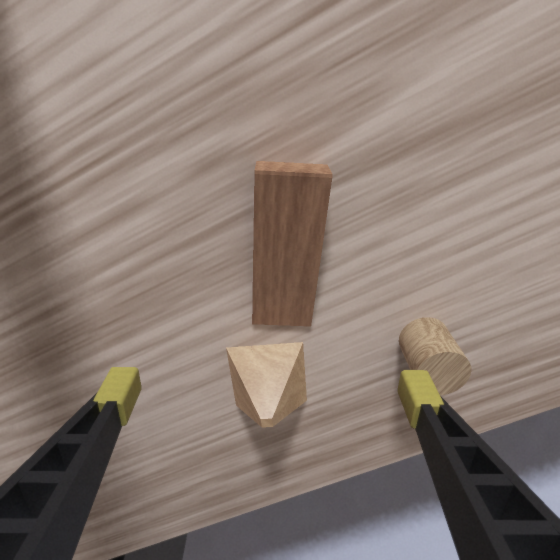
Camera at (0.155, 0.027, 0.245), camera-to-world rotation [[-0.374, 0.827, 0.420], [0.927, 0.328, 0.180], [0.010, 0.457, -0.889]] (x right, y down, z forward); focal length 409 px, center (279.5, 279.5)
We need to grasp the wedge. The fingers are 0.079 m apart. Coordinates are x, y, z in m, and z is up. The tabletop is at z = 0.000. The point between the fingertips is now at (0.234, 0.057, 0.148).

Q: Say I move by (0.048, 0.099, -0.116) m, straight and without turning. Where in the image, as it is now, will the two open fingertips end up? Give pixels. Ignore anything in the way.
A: (326, 355) and (447, 356)

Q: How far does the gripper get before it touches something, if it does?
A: About 0.149 m

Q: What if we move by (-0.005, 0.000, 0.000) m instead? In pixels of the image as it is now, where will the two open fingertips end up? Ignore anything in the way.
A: (144, 366) and (406, 369)

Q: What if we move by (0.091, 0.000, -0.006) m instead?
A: (93, 530) and (285, 530)
